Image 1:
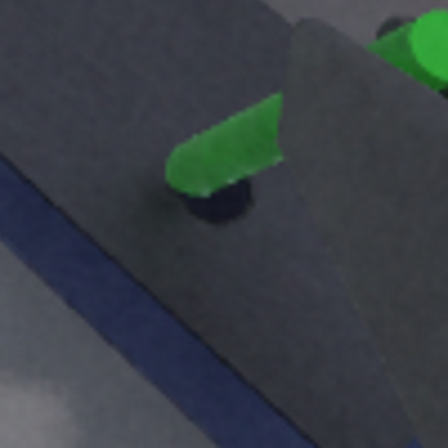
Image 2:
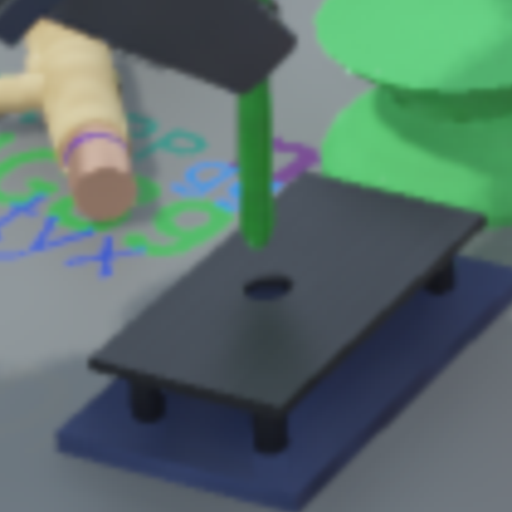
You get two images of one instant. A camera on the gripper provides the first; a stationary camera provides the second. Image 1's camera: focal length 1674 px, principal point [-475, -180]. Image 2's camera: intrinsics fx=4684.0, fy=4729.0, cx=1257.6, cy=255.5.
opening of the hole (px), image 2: [266, 286]

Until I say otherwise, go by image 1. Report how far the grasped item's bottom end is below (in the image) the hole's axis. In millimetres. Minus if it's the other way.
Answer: 0

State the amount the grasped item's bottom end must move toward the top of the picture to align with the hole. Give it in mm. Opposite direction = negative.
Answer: 0
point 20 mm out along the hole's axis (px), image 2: [257, 165]
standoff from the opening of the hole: 5 mm
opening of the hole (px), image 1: [216, 186]

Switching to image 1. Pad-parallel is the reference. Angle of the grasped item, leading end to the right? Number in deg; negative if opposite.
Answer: 0
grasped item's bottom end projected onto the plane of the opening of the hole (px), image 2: [259, 271]
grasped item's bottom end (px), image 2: [257, 241]
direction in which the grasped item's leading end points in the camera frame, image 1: [-0.02, 0.38, 0.92]
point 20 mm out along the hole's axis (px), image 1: [268, 145]
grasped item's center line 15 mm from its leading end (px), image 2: [255, 160]
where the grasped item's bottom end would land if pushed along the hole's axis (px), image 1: [170, 184]
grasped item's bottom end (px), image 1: [181, 175]
